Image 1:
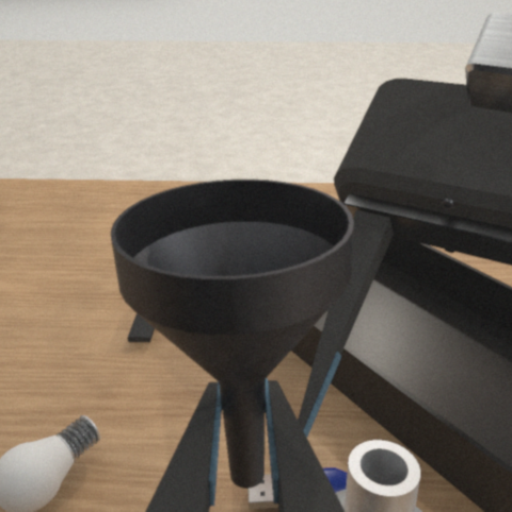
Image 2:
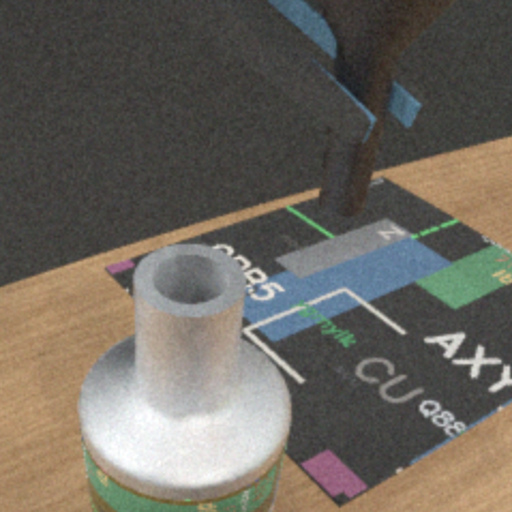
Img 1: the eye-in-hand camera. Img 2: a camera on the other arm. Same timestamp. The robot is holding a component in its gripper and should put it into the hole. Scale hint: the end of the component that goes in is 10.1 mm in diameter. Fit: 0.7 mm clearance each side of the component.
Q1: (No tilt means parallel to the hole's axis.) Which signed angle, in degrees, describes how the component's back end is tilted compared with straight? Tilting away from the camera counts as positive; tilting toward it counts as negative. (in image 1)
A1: -2.7°

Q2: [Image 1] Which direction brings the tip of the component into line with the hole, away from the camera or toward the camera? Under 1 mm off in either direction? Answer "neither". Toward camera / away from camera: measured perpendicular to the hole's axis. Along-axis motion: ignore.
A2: Away

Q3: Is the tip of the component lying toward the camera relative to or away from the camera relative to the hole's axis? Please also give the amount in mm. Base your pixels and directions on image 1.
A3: 7 mm toward

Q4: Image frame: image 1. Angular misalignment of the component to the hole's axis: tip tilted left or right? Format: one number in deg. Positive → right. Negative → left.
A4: 1.4

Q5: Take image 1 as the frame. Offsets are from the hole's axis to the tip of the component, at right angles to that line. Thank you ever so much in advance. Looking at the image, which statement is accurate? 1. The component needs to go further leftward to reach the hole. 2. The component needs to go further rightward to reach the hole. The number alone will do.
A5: 2

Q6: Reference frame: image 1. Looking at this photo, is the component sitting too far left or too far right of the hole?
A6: It's sitting too far left.
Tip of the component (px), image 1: (247, 473)
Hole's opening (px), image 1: (384, 466)
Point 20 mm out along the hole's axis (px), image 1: (392, 400)
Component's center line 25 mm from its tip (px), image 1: (242, 391)
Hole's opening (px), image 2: (190, 278)
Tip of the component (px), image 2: (341, 204)
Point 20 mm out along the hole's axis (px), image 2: (195, 166)
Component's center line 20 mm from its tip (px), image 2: (359, 100)
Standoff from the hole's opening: 1 mm
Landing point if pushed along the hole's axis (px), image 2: (340, 208)
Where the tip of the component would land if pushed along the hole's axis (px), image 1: (247, 476)

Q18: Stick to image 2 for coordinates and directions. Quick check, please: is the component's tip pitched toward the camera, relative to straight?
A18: Yes

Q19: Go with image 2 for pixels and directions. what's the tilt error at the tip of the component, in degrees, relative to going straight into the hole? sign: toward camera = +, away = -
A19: +3.0°
